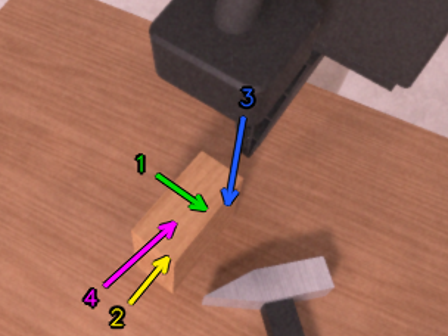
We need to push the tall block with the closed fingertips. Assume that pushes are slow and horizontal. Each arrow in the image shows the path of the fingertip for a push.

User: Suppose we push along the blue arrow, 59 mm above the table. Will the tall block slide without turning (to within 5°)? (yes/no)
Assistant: no
